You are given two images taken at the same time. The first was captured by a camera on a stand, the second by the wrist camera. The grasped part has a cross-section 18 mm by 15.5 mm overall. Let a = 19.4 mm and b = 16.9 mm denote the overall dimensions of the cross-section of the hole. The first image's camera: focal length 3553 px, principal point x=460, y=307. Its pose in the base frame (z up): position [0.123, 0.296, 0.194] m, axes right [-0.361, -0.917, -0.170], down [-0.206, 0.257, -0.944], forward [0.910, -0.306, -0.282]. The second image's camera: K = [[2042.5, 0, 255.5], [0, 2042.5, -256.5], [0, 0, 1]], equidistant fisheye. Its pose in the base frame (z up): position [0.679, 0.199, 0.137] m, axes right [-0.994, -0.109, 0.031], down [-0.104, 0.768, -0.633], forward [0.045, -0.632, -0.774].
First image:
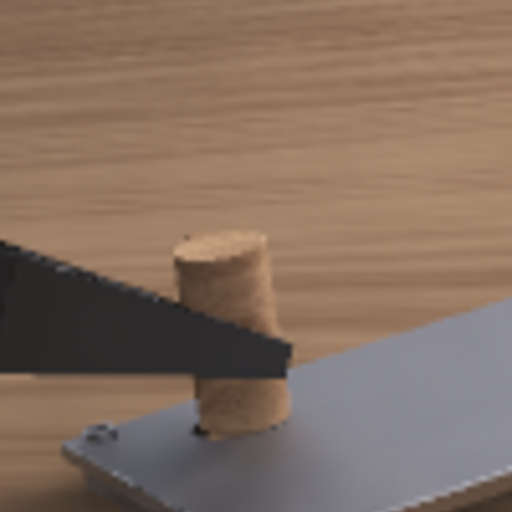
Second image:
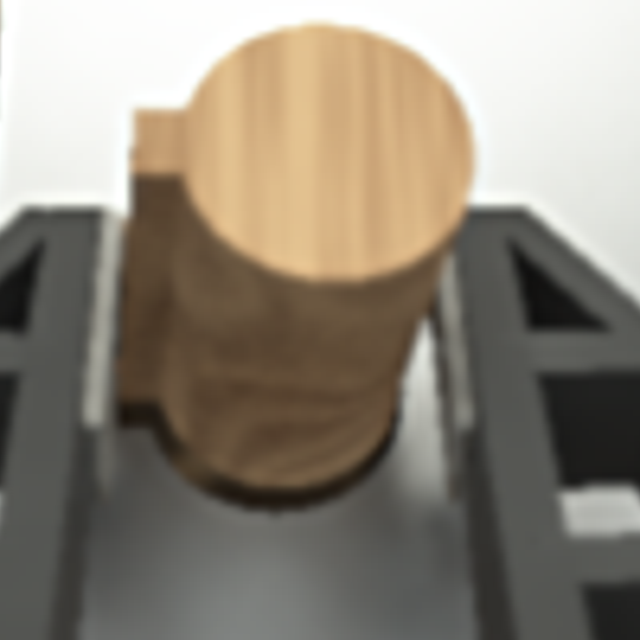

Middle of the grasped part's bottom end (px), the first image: x=245, y=417
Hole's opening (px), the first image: x=240, y=421
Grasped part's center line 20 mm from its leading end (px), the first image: x=228, y=305
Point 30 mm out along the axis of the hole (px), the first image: x=207, y=253
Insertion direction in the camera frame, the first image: [0.17, 0.94, 0.28]
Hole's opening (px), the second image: x=274, y=390
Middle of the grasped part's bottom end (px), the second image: x=279, y=375
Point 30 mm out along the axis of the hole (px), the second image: x=296, y=182
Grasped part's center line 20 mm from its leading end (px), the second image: x=309, y=236
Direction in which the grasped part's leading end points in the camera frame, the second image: [-0.07, 0.65, 0.75]
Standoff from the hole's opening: 0.6 mm
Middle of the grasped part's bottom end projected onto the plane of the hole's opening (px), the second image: x=278, y=378
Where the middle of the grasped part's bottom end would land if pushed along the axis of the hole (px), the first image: x=246, y=420
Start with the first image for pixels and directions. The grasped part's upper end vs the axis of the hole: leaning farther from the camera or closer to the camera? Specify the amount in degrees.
2° closer
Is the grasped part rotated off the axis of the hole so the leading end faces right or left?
Left
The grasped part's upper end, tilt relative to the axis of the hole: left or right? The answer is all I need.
Right
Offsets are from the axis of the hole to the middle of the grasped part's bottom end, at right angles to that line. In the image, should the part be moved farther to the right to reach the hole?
No
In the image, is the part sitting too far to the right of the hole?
Yes
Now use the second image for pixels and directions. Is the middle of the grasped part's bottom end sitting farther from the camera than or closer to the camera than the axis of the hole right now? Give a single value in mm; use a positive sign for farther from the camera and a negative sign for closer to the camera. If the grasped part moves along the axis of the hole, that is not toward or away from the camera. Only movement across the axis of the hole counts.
0.9
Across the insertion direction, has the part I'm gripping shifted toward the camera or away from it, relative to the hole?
It has shifted away from the camera.
